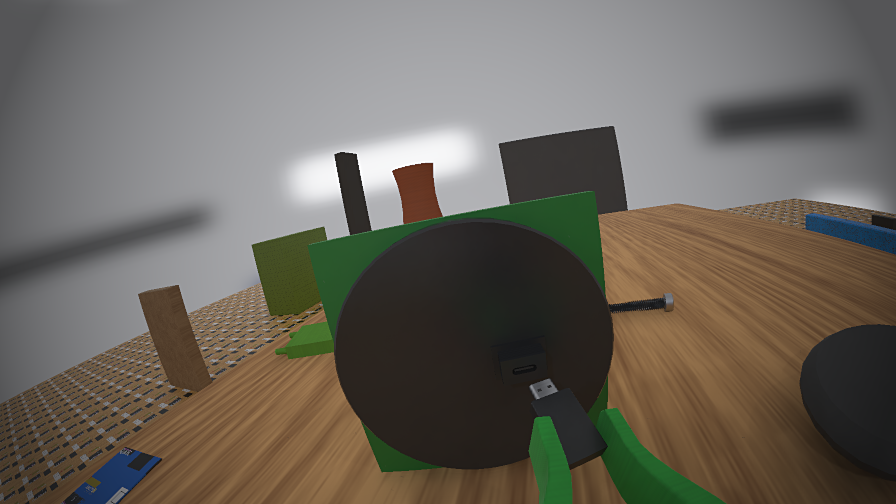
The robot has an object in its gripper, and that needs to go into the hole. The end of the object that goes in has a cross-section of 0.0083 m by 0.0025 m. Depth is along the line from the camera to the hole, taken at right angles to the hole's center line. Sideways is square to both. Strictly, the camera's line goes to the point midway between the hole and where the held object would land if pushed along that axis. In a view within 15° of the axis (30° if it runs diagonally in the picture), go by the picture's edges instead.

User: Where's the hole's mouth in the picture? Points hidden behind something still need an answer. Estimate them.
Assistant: [524, 369]
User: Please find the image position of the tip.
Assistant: [539, 383]
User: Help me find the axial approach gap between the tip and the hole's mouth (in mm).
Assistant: 5
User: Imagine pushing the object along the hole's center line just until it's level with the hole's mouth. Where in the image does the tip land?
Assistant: [536, 375]
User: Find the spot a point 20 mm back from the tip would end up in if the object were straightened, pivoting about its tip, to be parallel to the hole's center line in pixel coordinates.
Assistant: [555, 418]
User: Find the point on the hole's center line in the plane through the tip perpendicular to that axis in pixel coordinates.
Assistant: [527, 377]
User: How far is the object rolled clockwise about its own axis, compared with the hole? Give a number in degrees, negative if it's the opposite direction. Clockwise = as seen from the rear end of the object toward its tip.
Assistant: 3
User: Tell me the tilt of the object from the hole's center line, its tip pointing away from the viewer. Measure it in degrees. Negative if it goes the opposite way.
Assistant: -25
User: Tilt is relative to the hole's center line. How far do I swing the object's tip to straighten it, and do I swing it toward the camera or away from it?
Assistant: 25°, away from the camera
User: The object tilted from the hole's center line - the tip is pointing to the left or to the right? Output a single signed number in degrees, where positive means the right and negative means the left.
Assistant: -7
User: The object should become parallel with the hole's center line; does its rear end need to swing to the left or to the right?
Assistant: left
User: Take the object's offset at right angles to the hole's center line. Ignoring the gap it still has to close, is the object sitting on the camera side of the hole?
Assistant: No
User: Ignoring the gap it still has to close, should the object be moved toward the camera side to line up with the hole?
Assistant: Yes
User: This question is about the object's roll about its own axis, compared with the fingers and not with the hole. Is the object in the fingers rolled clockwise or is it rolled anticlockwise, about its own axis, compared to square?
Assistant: anticlockwise
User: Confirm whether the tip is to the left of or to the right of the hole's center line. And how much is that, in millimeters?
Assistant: 3 mm right
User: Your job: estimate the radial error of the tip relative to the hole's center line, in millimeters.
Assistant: 5
